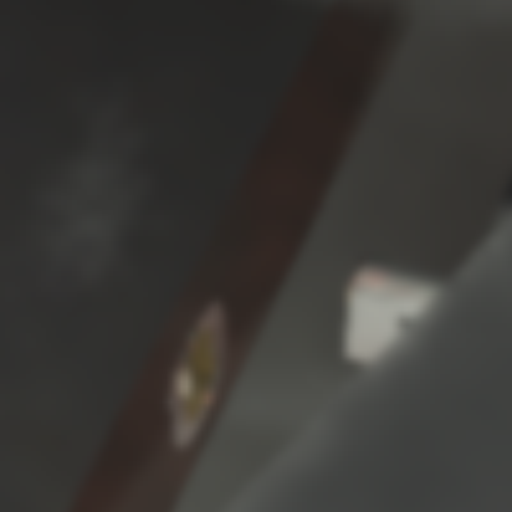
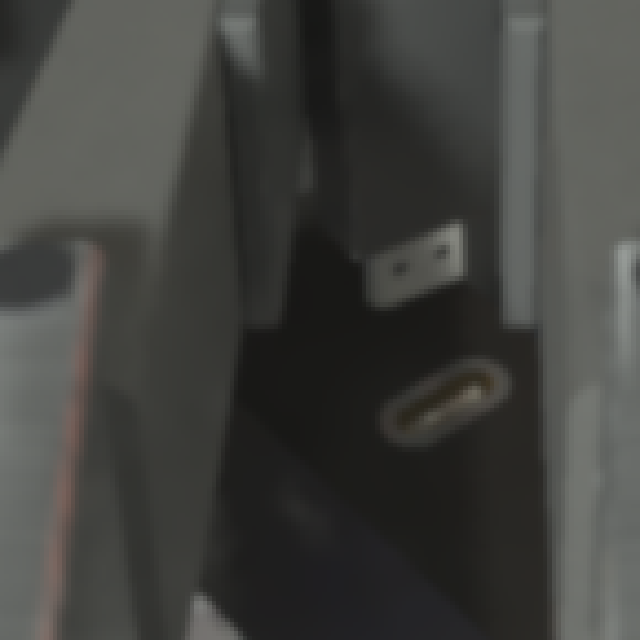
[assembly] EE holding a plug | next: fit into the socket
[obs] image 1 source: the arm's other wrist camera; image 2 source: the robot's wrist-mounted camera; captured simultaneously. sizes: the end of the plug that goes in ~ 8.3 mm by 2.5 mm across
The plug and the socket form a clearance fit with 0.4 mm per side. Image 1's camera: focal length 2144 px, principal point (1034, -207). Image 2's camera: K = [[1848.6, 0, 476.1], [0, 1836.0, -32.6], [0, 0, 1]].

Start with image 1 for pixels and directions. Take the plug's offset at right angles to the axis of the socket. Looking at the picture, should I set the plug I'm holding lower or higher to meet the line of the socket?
lower

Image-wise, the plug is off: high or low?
High

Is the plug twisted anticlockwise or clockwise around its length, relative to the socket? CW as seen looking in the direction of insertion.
clockwise

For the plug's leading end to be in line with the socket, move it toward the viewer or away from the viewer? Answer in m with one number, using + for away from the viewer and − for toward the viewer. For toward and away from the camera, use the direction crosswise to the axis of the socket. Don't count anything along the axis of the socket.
-0.005

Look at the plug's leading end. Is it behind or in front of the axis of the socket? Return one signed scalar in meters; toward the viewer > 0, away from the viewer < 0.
-0.005
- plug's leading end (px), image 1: (354, 304)
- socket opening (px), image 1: (198, 375)
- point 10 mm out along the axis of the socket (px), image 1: (386, 436)
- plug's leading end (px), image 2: (415, 285)
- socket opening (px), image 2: (445, 401)
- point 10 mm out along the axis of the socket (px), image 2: (444, 300)
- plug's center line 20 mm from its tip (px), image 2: (403, 70)
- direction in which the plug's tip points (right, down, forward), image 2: [0.03, 0.87, 0.50]
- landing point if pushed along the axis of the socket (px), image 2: (416, 335)
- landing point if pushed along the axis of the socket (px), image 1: (261, 274)

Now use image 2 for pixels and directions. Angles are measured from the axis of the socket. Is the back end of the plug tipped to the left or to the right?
left

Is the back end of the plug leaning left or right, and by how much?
Left, 2°

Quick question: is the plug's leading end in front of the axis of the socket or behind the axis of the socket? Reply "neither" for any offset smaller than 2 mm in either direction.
behind

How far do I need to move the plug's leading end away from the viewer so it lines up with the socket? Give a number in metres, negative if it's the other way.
-0.007
